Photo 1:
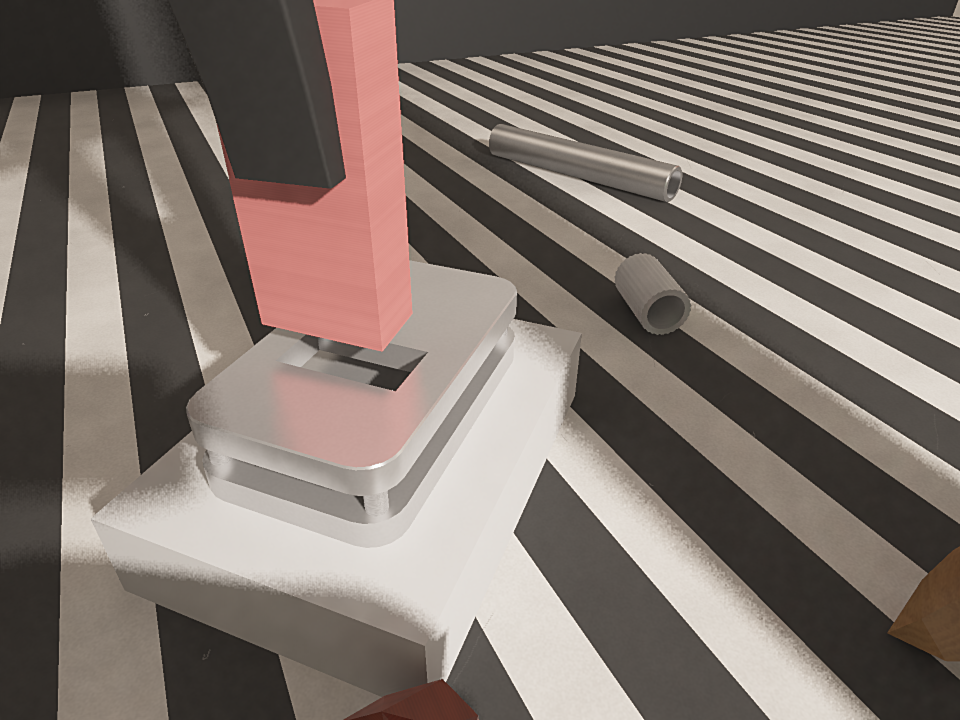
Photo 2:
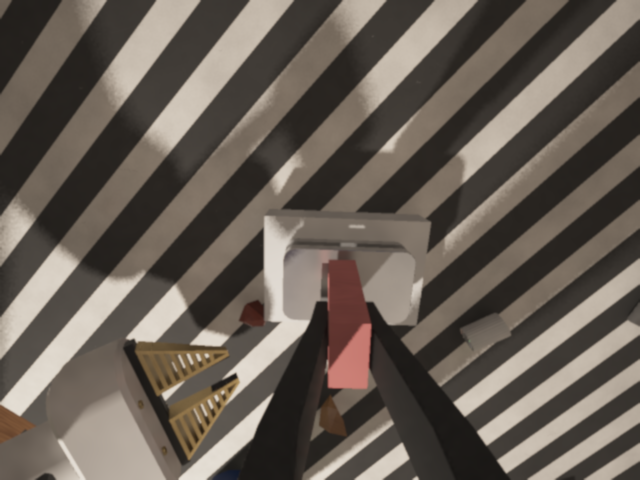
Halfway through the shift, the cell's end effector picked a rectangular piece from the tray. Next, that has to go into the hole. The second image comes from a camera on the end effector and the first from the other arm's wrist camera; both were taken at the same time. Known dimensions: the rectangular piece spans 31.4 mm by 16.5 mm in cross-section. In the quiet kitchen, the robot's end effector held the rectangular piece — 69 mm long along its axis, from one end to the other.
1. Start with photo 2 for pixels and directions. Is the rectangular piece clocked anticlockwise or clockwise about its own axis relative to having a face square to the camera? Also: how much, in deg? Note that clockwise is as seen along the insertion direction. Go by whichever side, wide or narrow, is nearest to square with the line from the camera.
6.9° clockwise
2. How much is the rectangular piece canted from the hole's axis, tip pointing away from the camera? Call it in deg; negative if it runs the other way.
-0.7
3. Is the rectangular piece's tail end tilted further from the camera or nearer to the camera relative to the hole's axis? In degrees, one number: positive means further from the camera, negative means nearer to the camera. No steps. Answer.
+0.7
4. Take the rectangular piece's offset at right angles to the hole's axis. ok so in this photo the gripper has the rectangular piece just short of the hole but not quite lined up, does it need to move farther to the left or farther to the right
farther to the left
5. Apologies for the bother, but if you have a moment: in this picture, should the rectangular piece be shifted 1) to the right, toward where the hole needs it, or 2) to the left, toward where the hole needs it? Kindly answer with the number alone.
2
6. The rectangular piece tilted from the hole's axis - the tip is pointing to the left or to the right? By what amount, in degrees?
2.8° right
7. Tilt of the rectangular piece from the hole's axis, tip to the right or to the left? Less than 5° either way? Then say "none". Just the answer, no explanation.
none
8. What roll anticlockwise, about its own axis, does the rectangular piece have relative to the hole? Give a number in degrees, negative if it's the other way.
+2.2
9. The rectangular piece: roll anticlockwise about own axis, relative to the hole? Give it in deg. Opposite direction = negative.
+2.2
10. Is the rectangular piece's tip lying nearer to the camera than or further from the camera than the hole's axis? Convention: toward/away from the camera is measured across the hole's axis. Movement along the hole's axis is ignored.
Nearer
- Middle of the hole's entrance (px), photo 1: (352, 356)
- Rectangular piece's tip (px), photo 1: (338, 318)
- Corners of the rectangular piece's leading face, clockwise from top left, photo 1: (262, 324), (299, 289), (412, 313), (382, 351)
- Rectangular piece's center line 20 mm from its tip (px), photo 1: (327, 243)
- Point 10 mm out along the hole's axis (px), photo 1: (348, 320)
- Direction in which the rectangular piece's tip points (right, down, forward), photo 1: [-0.01, 0.80, 0.60]
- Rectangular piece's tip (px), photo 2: (341, 283)
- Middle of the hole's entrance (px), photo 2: (333, 286)
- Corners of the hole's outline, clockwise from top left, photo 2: (322, 262), (348, 263), (345, 308), (319, 307)
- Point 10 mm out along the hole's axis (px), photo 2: (334, 293)
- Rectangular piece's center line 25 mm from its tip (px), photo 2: (343, 303)
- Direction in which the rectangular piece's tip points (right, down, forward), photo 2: [0.03, -0.28, 0.96]
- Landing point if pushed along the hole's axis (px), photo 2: (340, 278)
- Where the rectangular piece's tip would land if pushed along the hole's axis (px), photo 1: (341, 343)
